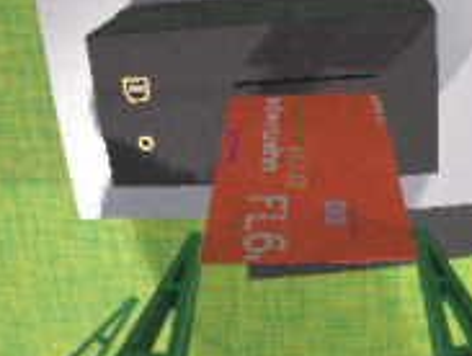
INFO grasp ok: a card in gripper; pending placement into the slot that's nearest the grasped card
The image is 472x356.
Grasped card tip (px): [303, 96]
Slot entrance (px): [304, 80]
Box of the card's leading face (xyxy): [233, 92, 374, 99]
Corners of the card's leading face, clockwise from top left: [233, 96], [374, 92], [374, 94], [233, 99]
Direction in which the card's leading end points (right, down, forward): [0.03, -0.41, 0.91]
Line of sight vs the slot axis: 19°

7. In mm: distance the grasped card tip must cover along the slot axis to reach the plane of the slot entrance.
Can't tell exactly from this far: probably 7 to 32 mm. A closer look would settle it.
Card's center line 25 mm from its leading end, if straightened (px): [300, 122]
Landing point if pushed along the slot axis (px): [305, 86]
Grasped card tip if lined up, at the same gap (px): [303, 89]

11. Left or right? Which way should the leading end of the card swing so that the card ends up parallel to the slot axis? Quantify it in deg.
5° right

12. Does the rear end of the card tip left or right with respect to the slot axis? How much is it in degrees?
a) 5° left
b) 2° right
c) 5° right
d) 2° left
c

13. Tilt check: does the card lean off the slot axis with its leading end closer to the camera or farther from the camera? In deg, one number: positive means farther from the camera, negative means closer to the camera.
-8

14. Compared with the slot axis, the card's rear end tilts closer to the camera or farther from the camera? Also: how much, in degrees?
8° farther

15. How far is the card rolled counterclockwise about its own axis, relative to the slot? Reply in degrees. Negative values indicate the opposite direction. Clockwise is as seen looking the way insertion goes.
-3

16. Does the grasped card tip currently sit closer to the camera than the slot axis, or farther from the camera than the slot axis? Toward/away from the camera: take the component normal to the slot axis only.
Farther
